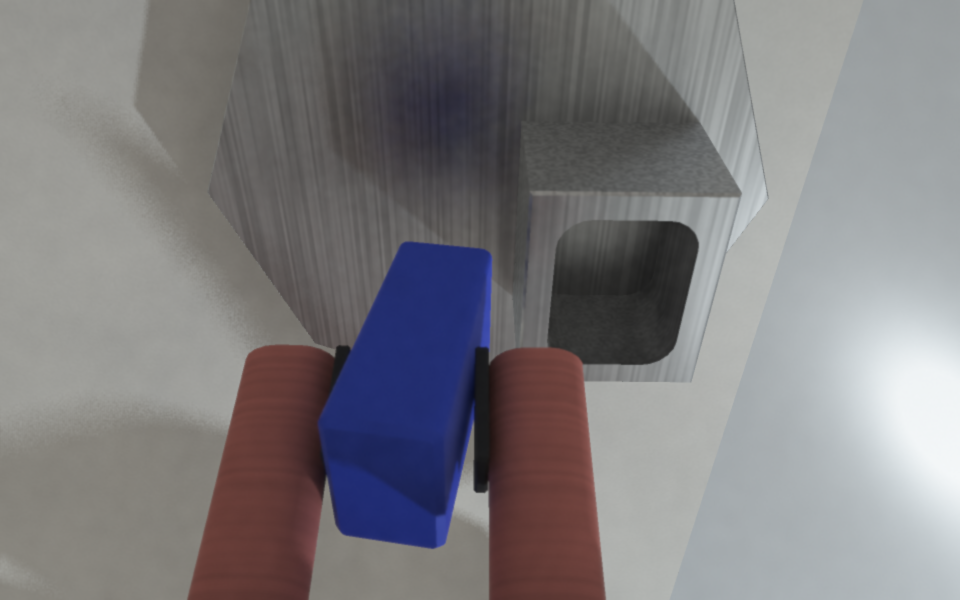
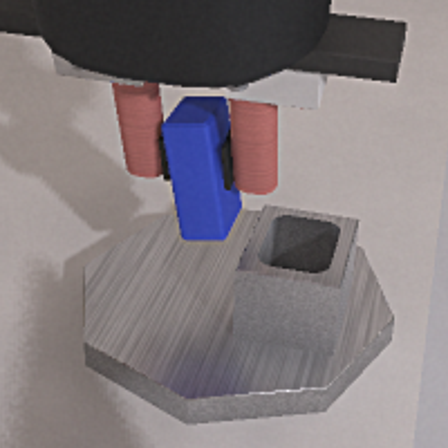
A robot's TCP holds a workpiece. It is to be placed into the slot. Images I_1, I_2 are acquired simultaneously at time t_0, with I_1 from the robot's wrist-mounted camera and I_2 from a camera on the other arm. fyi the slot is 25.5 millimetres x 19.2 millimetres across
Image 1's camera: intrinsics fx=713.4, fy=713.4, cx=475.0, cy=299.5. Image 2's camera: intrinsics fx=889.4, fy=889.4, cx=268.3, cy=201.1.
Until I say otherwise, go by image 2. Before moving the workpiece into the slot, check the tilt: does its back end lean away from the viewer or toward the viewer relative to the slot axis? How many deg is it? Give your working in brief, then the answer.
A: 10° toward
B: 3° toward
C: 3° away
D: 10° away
Tip at (212, 224)
30 mm back along its center line: (196, 122)
If it were straight, that would be at (214, 124)
The difference has a component of 2.5 px away from the viewer
At about 1.77 px/mm, that's 2.5 / 1.77 = 1.4 mm
Its back end leans asin(1.4 / 30) = 3° that way, so its tip points toward the viewer
Answer: C

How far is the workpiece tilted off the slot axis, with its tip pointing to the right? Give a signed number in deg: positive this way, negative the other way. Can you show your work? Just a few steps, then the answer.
Tip at (212, 224)
30 mm back along its center line: (196, 122)
If it were straight, that would be at (214, 124)
The difference has a component of 18.0 px to the left
At about 3.95 px/mm, that's 18.0 / 3.95 = 4.6 mm
Its back end leans asin(4.6 / 30) = 9° that way, so its tip points to the right
Answer: 9

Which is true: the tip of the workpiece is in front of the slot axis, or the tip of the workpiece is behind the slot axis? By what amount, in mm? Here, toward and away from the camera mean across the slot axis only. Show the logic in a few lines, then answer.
Image 2: tip at (212, 224), slot at (300, 242)
Image 1: tip at (447, 298), slot at (619, 298)
Let g be the gap along the axis, d the offset away from image 2's camera, and s the offset to the right in image 2
s ≈ -23.6 mm
In image 2 it looks 3.2 mm out along the axis: 0.83 g + 0.55 d + 0.03 s = 3.2
In image 1 it looks -5.6 mm out along the axis: 0.63 g - 0.77 d + 0.09 s = -5.6
Solving: g = 1.1 mm, d = 5.4 mm
Answer: 5.4 mm behind

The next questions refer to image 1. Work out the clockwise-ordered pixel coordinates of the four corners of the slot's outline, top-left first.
(558, 219), (705, 221), (671, 365), (544, 363)

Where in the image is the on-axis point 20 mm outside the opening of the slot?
(645, 400)

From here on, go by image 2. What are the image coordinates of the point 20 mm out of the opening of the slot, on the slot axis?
(304, 177)

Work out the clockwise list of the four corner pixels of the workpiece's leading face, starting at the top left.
(202, 208), (239, 209), (223, 241), (184, 240)

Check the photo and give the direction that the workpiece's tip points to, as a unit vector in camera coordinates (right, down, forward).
[0.11, 0.87, 0.47]

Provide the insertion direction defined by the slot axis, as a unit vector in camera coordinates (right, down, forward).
[-0.04, 0.86, 0.52]

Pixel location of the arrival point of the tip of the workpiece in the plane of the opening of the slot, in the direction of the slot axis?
(212, 227)

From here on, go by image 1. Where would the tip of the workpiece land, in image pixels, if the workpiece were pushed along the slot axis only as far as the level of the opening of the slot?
(447, 293)

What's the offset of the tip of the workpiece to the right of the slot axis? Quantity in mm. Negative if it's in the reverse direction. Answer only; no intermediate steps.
-23.9

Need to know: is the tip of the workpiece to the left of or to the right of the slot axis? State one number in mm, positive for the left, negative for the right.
23.9
